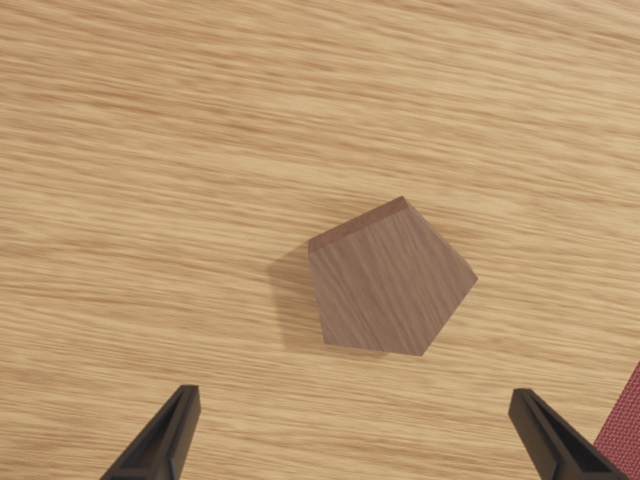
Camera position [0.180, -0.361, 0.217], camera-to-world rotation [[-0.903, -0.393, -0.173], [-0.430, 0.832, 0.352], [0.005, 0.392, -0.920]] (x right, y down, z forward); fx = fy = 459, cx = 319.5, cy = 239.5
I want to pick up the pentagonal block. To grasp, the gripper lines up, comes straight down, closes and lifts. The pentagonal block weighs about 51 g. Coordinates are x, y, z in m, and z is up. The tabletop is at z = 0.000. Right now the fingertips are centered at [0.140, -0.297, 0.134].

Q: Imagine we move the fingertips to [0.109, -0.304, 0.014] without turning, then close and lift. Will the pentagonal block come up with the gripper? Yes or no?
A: No

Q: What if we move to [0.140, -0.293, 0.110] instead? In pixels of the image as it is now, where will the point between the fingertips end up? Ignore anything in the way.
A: [343, 347]

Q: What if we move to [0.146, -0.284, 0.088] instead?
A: [310, 320]

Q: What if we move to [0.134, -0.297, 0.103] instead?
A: [364, 329]

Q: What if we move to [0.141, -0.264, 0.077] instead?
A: [300, 351]

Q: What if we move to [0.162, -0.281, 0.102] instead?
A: [256, 335]

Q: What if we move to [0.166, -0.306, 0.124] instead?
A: [272, 303]

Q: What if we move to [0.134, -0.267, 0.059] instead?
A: [320, 323]

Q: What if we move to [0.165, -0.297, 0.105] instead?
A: [266, 294]
